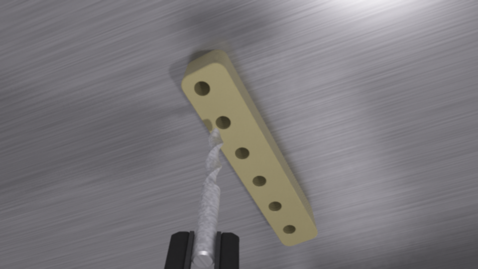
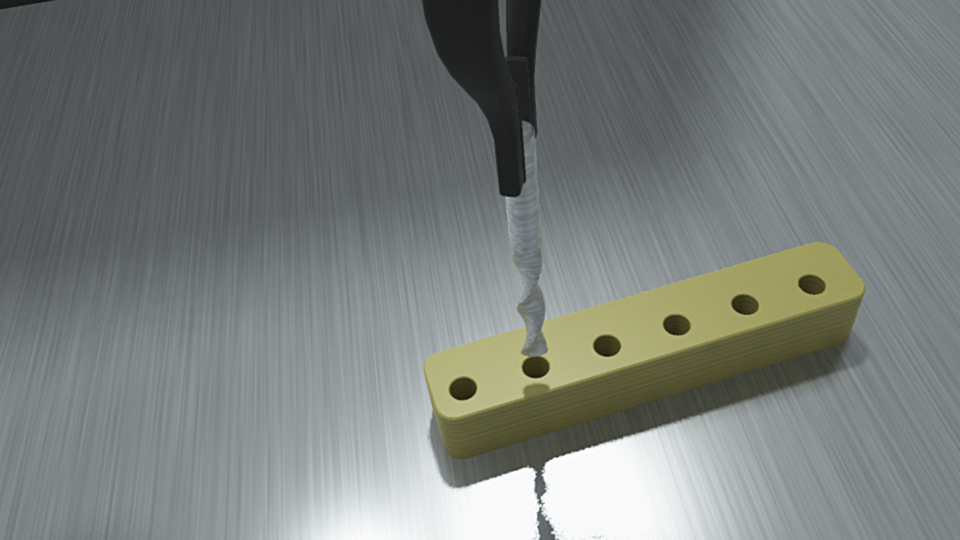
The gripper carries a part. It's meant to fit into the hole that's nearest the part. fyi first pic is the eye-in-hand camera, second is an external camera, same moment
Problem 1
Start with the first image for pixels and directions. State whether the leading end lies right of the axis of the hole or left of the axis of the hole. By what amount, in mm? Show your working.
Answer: Leading end at (216, 134), hole at (223, 123)
Gap along the axis ≈ 11.7 mm
Pushed straight in, it lands at (218, 123)
Its miss has a component of 5.0 px left
Scale that way ≈ 1.74 px/mm
Offset = 5.0 / 1.74 = 2.9 mm
Final answer: left, 2.9 mm
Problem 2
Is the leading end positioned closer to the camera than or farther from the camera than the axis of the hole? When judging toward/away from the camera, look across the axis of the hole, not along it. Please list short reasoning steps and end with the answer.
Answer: The first image: leading end at (216, 134), hole at (223, 123)
The second image: leading end at (534, 351), hole at (535, 366)
Let g be the gap along the axis, d the offset away from the first image's camera, and s the offset to the right in the first image
s ≈ -2.9 mm
In the first image it looks 6.4 mm out along the axis: 0.49 g + 0.87 d + 0.01 s = 6.4
In the second image it looks 4.6 mm out along the axis: 0.59 g - 0.26 d + 0.76 s = 4.6
Solving: g = 11.8 mm, d = 0.7 mm
Final answer: farther
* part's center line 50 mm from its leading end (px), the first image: (210, 194)
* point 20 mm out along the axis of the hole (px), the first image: (221, 141)
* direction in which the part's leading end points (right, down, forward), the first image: [0.00, -0.51, 0.86]
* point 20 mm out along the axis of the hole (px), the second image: (532, 326)
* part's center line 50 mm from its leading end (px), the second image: (525, 235)
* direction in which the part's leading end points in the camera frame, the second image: [0.09, 0.67, 0.73]
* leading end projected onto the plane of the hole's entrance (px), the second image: (536, 374)
